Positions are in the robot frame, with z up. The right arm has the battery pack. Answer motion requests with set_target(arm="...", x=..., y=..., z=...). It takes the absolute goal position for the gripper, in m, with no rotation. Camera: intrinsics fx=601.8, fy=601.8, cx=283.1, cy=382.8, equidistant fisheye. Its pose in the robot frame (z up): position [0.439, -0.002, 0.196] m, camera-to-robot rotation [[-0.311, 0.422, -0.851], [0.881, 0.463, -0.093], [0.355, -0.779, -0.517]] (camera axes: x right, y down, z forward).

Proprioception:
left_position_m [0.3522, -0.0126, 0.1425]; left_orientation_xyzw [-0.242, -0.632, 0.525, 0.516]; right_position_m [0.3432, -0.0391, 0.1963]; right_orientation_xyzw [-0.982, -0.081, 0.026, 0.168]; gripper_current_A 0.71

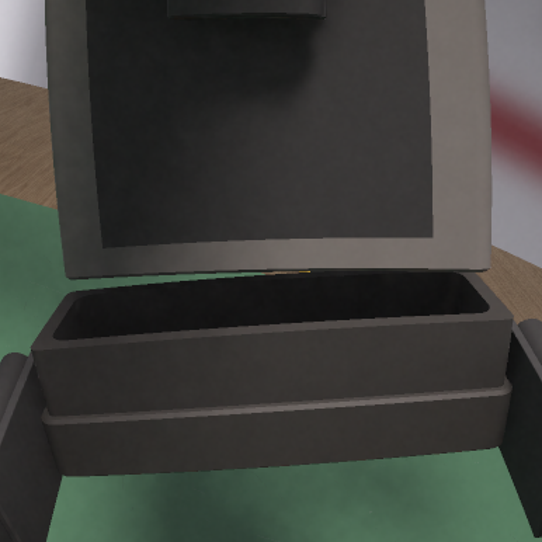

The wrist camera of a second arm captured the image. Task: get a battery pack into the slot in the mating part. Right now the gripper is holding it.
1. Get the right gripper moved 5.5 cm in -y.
set_target(arm="right", x=0.3432, y=-0.0941, z=0.1963)
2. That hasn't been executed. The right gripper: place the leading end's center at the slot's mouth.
set_target(arm="right", x=0.3461, y=-0.0364, z=0.1915)
